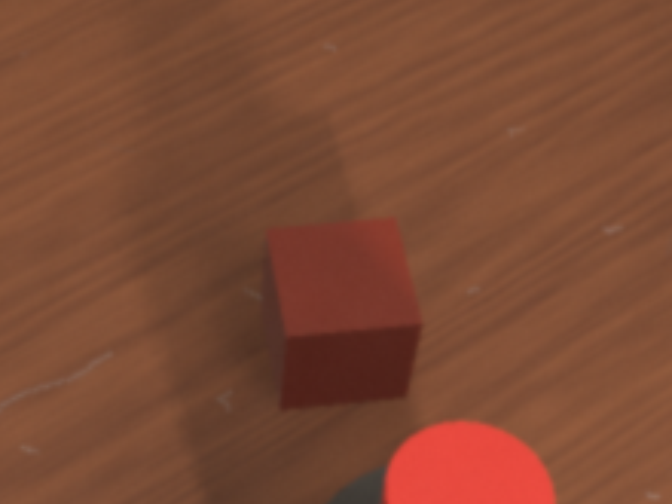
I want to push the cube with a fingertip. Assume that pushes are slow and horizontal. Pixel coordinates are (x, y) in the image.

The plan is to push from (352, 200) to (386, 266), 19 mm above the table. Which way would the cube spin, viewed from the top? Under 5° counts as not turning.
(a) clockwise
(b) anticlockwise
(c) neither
a
